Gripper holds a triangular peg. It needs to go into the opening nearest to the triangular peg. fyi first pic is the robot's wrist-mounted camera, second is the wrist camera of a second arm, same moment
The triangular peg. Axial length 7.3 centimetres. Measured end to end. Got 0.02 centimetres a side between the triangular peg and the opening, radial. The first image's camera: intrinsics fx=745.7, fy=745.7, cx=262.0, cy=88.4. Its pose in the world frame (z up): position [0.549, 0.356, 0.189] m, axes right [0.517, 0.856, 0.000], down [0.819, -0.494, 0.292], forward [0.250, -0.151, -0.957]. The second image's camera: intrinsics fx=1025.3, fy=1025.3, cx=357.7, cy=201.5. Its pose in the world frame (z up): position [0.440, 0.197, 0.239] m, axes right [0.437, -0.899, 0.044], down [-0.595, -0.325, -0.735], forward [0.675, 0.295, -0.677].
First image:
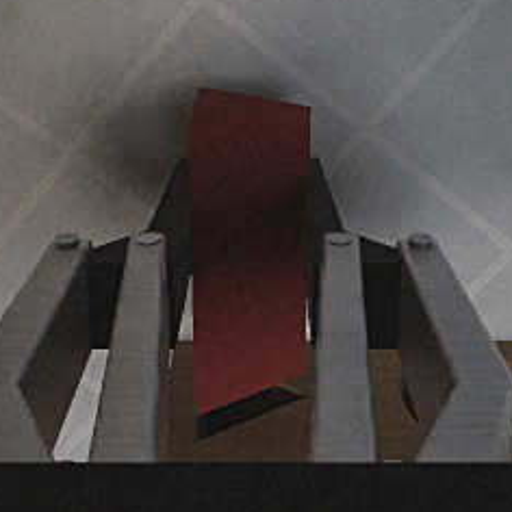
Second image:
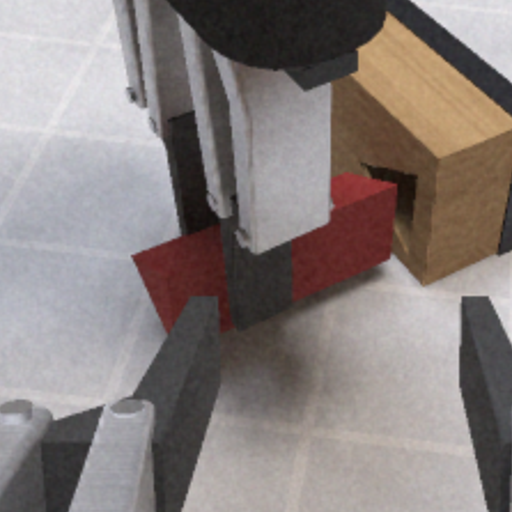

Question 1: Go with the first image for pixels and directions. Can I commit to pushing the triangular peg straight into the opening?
Yes. It's lined up and straight, so guide it straight in.
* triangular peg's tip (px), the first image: [235, 373]
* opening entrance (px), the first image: [235, 394]
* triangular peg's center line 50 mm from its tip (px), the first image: [233, 198]
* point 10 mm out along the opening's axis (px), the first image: [235, 362]
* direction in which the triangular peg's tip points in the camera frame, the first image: [0.00, 0.96, 0.29]
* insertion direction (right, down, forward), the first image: [0.00, 0.96, 0.29]
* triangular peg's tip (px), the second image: [377, 205]
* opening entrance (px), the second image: [394, 198]
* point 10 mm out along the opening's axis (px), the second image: [367, 209]
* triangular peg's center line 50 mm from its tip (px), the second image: [232, 264]
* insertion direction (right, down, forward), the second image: [0.84, -0.34, 0.43]
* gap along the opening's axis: 6.4 mm
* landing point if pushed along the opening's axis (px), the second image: [394, 198]
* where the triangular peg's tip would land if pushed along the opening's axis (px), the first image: [235, 394]
